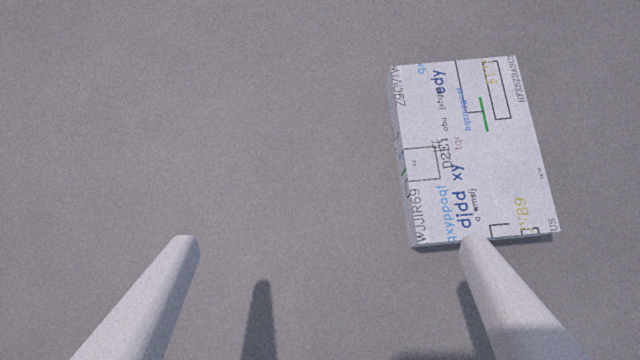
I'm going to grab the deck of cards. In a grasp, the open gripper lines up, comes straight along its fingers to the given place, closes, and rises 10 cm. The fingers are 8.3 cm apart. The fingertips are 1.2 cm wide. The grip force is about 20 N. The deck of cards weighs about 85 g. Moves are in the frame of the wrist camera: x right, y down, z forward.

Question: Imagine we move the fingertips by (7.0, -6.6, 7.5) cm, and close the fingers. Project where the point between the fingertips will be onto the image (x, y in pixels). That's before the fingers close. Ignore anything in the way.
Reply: (460, 92)

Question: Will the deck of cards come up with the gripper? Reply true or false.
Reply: true
